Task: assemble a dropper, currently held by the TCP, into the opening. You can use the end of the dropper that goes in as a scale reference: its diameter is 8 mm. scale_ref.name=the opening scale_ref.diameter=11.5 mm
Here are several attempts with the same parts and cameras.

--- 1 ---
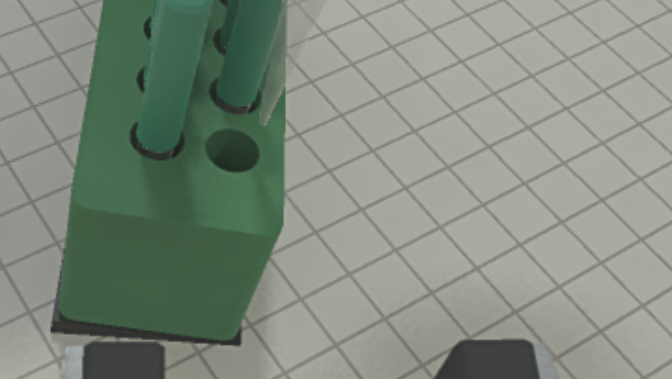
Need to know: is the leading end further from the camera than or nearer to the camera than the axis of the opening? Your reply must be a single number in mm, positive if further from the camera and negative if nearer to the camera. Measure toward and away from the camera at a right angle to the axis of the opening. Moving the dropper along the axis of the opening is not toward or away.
-0.1
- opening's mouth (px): (232, 150)

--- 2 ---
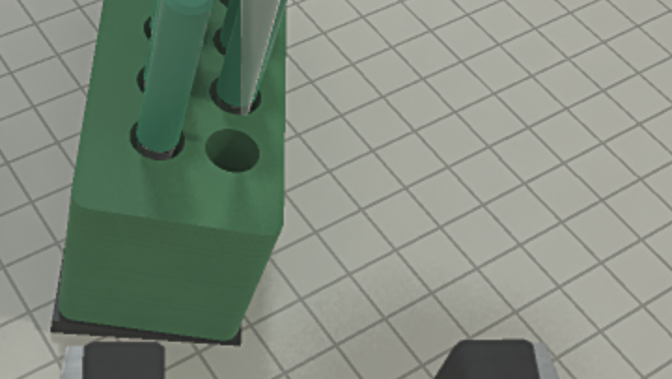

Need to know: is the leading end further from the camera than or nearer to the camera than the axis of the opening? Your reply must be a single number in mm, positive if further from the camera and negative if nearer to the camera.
0.0
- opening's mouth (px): (232, 150)

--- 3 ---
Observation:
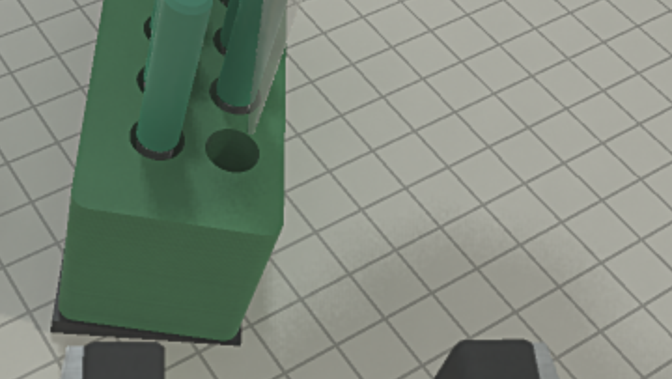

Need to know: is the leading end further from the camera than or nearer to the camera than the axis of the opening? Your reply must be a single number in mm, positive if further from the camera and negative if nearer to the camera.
1.5
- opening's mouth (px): (232, 150)

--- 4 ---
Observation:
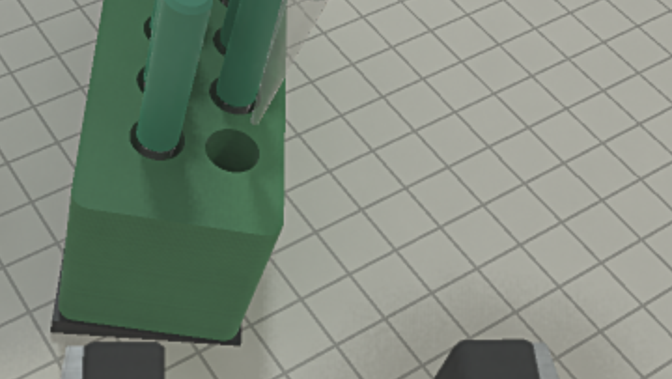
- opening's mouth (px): (232, 150)

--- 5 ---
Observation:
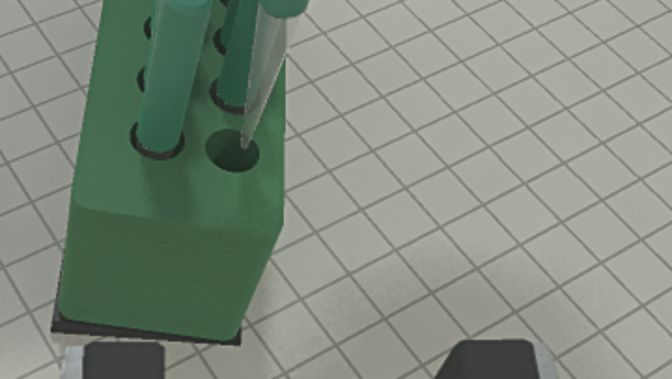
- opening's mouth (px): (232, 150)
